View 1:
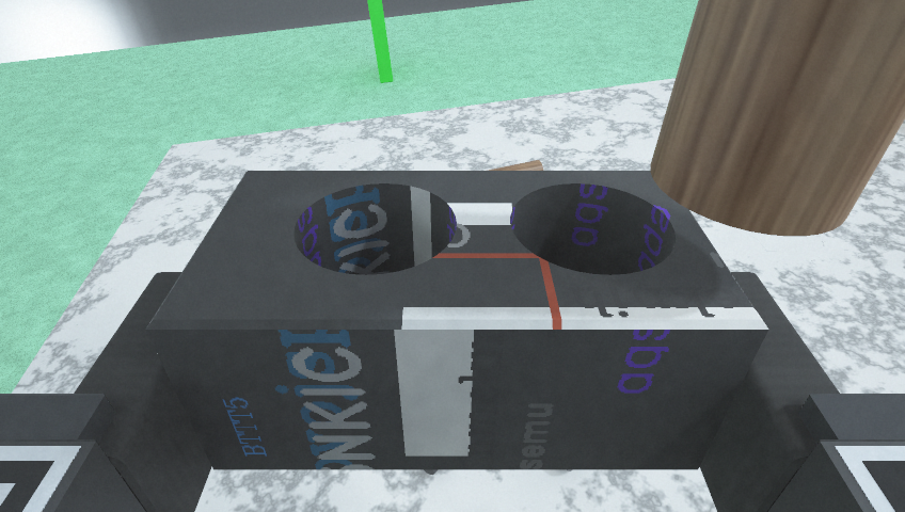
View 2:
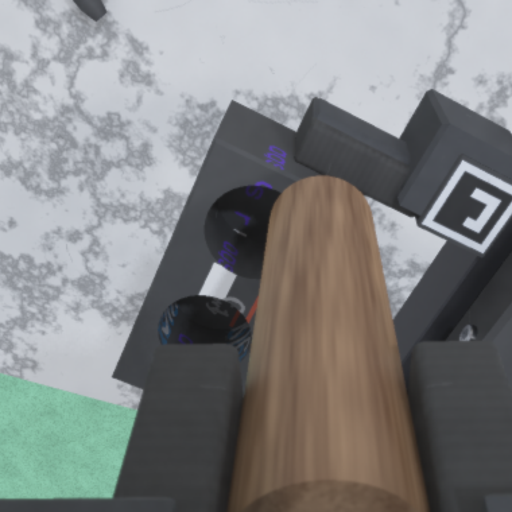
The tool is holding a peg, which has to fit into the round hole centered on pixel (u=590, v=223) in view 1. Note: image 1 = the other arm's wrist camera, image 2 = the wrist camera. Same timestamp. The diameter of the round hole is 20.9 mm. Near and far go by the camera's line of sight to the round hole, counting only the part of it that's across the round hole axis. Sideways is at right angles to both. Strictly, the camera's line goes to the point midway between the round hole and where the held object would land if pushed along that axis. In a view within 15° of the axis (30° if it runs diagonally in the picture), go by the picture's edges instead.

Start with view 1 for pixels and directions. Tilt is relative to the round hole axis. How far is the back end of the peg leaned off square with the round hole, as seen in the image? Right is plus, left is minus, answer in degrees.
2°
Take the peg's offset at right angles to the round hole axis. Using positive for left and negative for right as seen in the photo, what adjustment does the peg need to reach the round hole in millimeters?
+14.9 mm
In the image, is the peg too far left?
No
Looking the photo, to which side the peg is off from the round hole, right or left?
Right
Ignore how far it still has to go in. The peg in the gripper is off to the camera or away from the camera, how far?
To the camera, 2.8 mm.
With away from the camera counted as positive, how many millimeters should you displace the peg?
2.8 mm
